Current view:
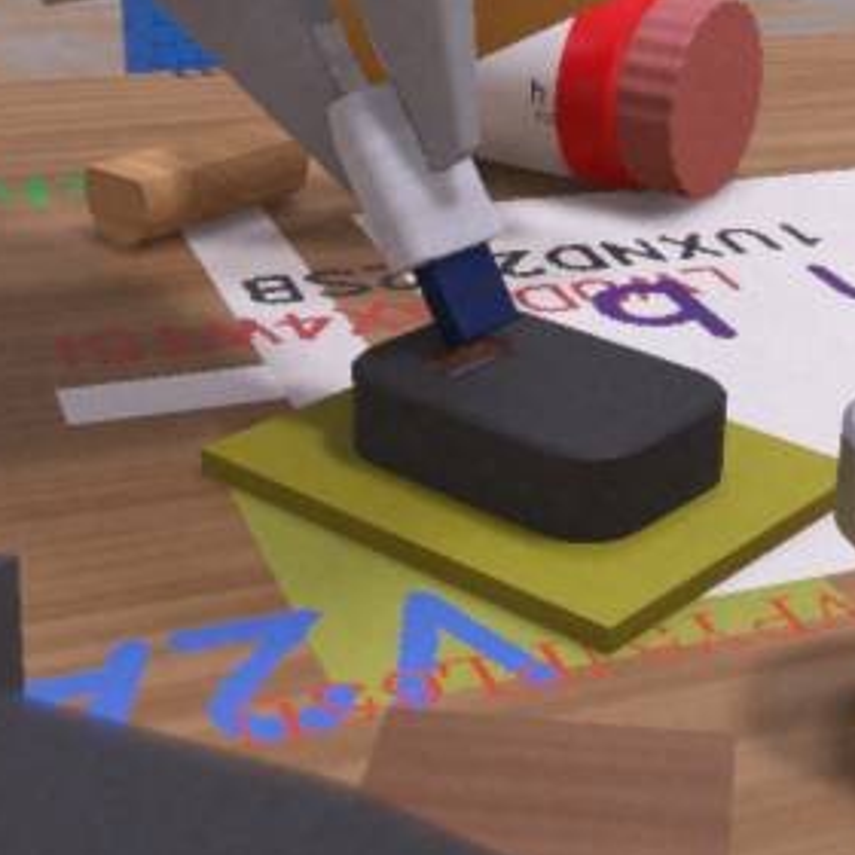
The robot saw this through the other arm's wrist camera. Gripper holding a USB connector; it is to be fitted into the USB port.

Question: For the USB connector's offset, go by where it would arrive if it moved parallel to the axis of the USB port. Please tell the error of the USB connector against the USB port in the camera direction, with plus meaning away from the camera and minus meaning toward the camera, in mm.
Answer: +3 mm
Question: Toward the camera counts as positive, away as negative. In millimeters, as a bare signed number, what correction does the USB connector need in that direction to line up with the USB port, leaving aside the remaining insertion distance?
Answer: 3
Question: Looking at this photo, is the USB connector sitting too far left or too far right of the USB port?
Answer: It's sitting too far right.
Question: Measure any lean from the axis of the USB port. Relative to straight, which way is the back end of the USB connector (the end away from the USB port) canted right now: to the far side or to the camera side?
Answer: Far side
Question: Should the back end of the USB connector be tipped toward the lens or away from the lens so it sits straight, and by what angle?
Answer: Toward the lens, 24°
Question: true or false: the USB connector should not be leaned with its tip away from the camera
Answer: false
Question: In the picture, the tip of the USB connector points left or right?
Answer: right
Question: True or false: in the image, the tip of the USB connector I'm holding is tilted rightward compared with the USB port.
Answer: True
